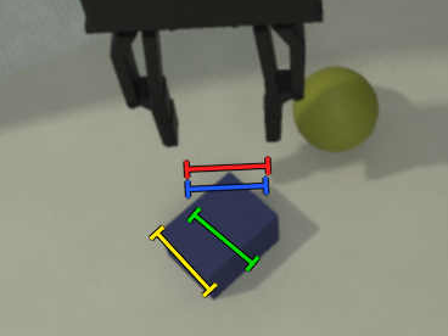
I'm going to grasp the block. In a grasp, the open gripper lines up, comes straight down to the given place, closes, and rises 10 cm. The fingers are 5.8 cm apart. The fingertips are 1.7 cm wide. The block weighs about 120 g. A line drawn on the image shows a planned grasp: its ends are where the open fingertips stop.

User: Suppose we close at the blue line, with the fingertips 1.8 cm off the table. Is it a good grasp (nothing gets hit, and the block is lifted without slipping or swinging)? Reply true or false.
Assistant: false
